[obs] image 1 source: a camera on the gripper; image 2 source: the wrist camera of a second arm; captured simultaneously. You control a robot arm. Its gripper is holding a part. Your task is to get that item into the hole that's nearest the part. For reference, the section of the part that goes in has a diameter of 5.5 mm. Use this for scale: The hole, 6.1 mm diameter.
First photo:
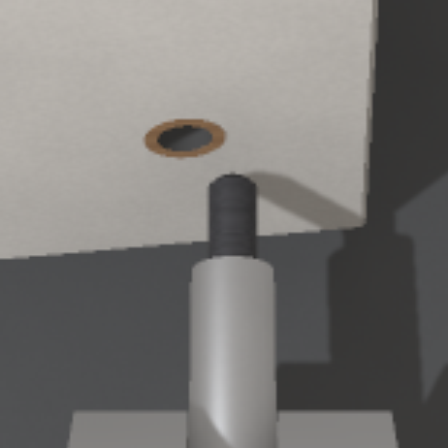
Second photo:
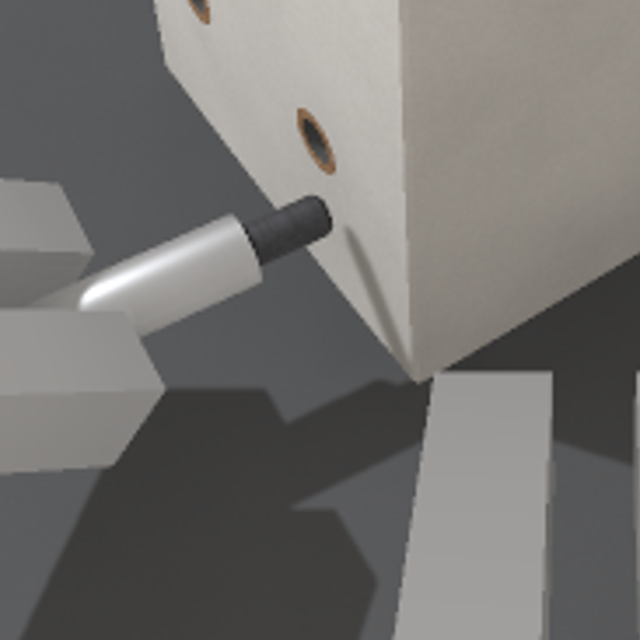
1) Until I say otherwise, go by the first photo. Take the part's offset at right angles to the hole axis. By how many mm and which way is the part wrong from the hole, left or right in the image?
4.9 mm right
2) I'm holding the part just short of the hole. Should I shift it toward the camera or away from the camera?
I should shift it toward the camera.
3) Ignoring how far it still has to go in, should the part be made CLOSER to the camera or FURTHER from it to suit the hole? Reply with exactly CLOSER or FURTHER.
CLOSER
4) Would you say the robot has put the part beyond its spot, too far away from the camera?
Yes
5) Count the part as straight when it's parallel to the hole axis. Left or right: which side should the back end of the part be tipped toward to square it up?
Right
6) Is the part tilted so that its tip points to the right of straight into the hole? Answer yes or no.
yes
